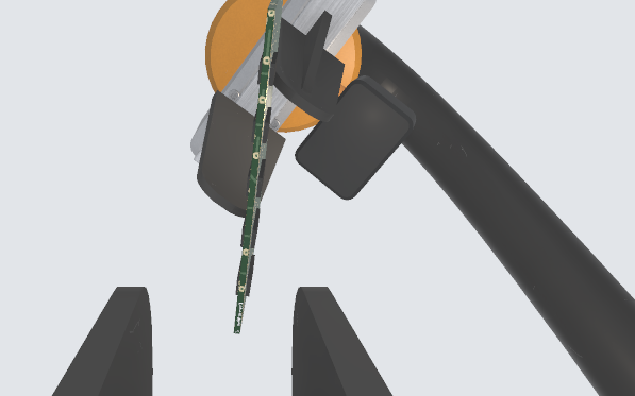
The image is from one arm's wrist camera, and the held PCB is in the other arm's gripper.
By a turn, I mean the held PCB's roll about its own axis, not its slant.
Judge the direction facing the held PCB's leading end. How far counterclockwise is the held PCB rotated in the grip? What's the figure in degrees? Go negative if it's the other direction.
30
